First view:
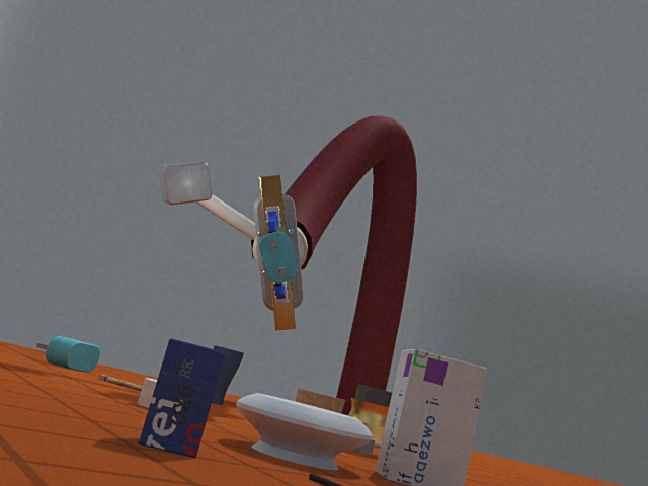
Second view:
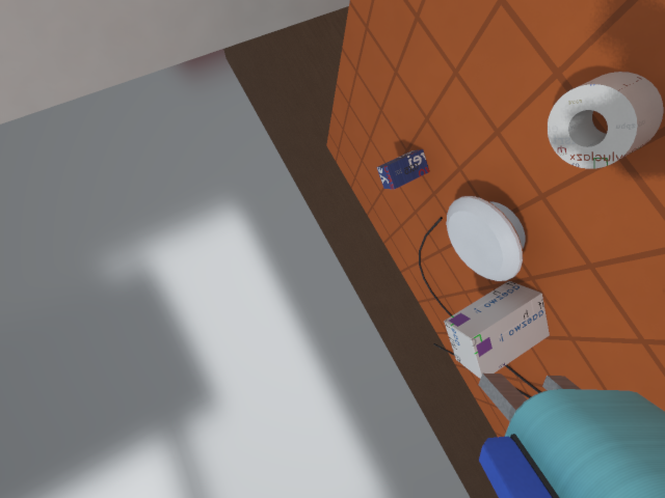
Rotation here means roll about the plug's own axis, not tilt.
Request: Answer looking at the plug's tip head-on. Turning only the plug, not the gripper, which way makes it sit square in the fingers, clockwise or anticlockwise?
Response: clockwise
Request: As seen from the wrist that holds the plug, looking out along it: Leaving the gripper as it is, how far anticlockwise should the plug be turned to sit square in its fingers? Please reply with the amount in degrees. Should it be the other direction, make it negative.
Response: 10
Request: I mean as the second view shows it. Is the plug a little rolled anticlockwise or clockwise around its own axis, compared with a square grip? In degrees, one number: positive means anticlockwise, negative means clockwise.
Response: -10
